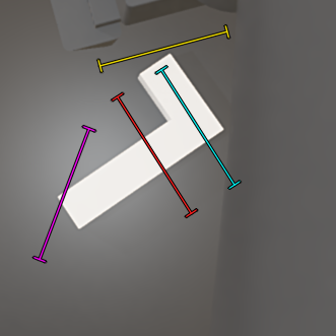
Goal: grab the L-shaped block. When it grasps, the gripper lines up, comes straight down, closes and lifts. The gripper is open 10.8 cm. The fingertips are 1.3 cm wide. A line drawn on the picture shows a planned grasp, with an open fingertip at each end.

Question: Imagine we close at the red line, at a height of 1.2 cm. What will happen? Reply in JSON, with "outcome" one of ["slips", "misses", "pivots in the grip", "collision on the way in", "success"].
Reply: {"outcome": "success"}
